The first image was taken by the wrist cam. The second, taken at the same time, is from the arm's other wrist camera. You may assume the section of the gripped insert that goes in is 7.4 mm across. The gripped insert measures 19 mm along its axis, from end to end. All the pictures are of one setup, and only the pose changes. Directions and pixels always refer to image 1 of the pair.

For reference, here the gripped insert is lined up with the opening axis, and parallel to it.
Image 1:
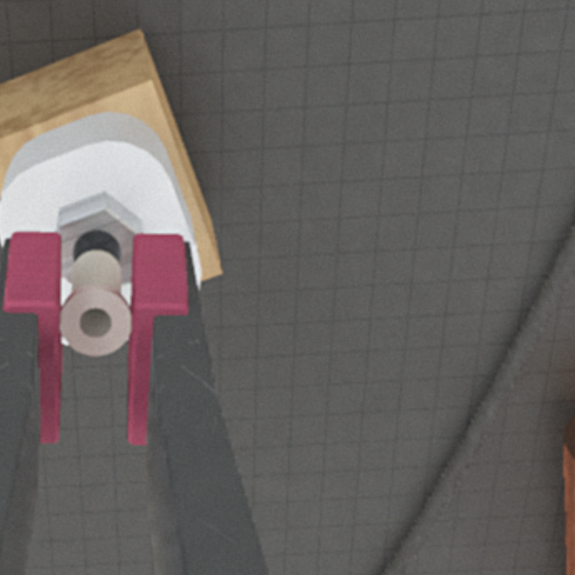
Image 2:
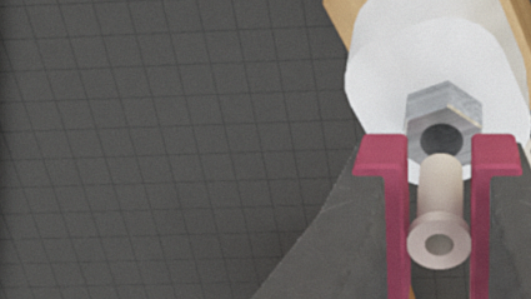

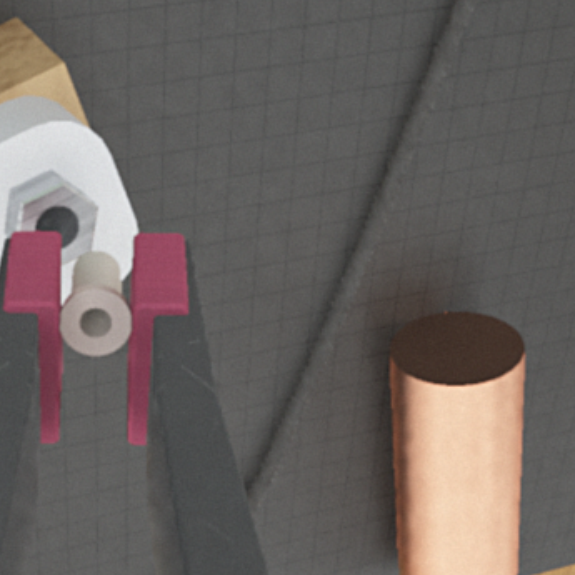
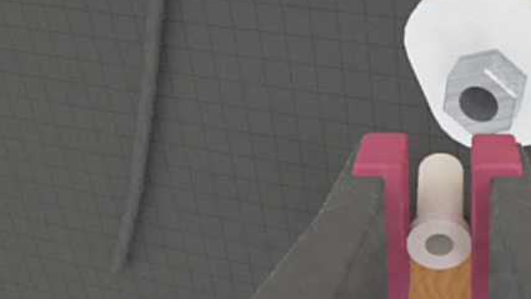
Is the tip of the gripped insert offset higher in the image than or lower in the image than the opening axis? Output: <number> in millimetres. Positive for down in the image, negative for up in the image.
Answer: 0.0
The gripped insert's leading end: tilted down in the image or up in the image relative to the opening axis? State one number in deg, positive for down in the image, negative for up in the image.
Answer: 0.0
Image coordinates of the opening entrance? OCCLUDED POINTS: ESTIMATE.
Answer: x=57, y=227
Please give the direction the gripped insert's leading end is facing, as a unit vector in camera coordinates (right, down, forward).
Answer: [0.03, -0.44, 0.90]

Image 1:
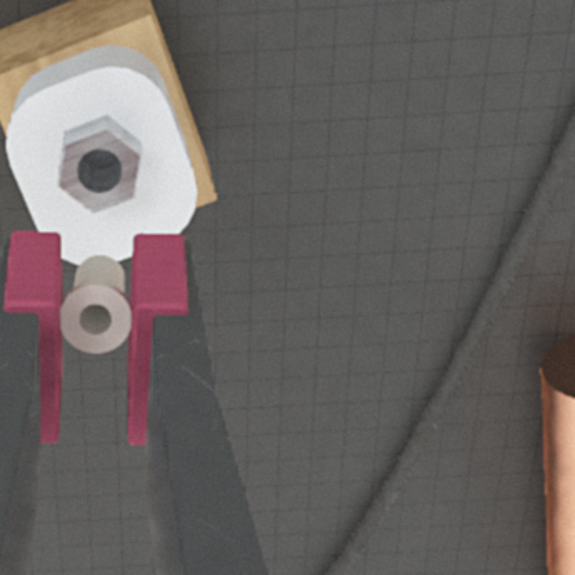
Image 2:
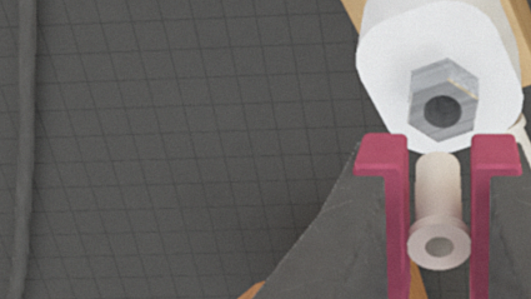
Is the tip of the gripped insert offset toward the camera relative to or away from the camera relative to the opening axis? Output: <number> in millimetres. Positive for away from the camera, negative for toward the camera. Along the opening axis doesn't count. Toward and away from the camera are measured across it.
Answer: 7.9
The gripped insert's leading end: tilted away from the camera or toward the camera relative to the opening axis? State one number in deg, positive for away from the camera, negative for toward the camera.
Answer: 3.7
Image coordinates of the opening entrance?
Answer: x=99, y=171
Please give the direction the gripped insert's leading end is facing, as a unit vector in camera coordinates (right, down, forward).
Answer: [0.06, -0.38, 0.92]
